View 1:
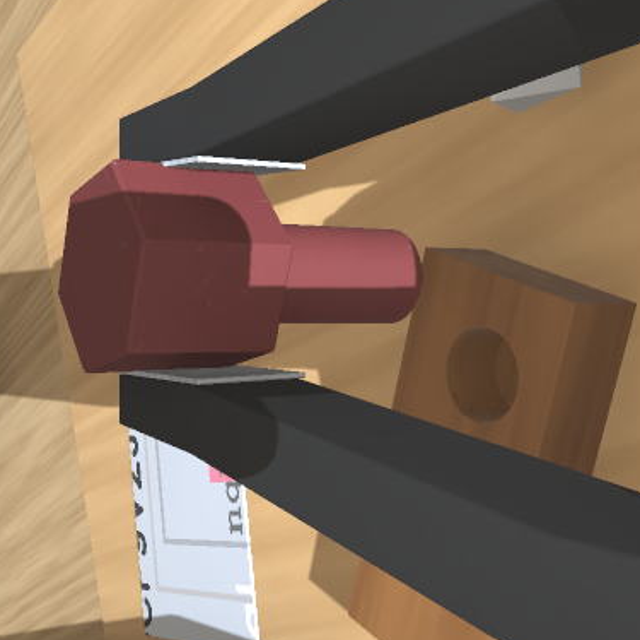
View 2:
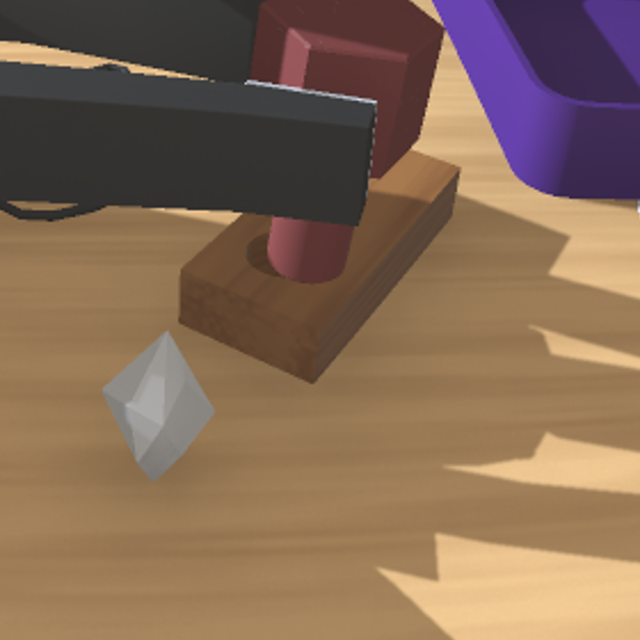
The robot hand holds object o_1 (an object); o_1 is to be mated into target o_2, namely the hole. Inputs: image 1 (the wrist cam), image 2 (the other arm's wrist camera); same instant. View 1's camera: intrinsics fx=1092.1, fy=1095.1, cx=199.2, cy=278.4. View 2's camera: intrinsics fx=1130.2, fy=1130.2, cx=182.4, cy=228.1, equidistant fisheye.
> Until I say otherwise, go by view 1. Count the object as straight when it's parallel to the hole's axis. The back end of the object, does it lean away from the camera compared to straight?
Yes
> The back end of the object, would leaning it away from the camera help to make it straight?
No
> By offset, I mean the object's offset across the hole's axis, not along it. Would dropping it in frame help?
Yes
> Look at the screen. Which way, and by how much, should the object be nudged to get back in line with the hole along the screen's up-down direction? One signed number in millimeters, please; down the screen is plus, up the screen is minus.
+16.7 mm
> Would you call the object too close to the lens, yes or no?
No
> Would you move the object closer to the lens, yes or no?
Yes
